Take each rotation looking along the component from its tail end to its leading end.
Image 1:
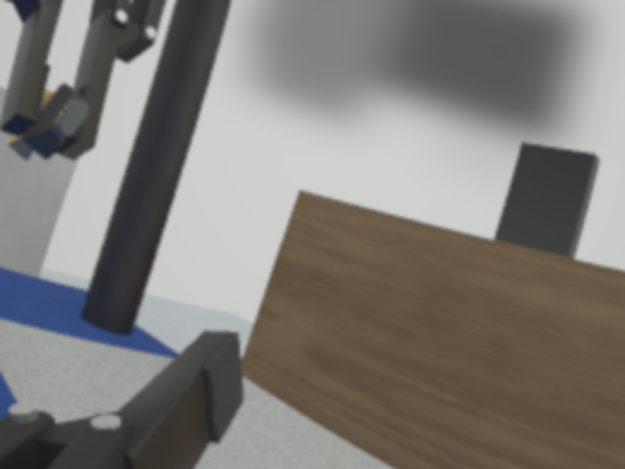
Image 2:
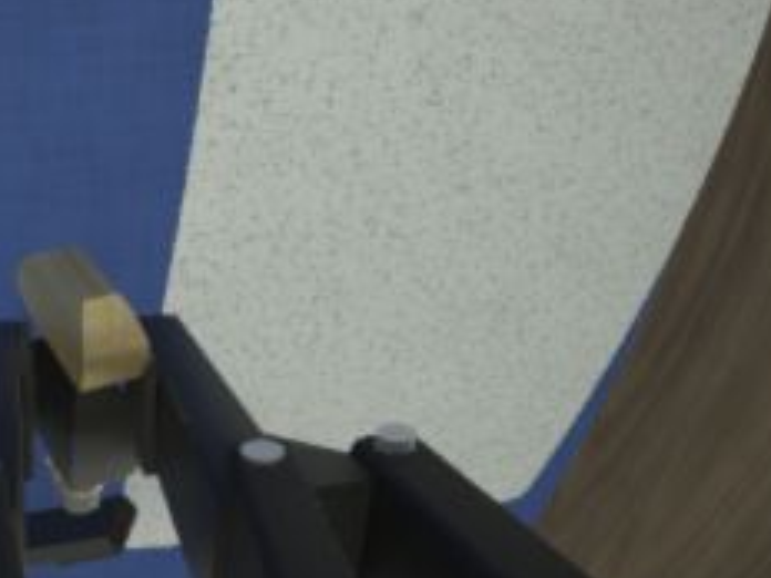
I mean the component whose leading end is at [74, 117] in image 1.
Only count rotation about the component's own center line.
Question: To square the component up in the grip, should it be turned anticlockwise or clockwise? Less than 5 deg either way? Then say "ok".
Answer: Clockwise
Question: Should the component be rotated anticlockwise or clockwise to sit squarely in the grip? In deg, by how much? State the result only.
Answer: Clockwise, 18 deg
